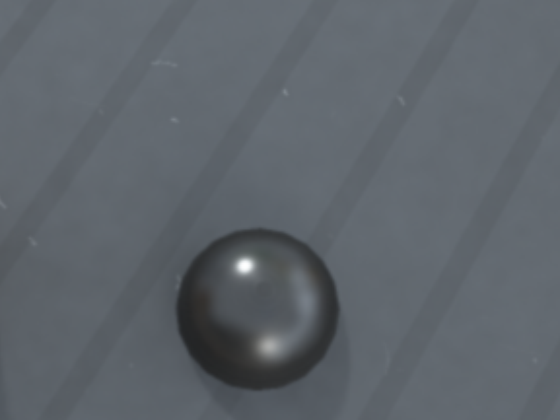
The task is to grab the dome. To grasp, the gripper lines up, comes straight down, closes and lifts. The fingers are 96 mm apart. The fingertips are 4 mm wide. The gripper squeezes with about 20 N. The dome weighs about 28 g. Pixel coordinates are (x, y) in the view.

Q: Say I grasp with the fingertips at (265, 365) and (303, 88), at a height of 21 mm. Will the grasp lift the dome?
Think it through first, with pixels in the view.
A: Way in: clear.
The fingers overlap it by 7 mm from their tips.
They meet a corner or a slope.
That's too steep for friction to hold.
Answer: No
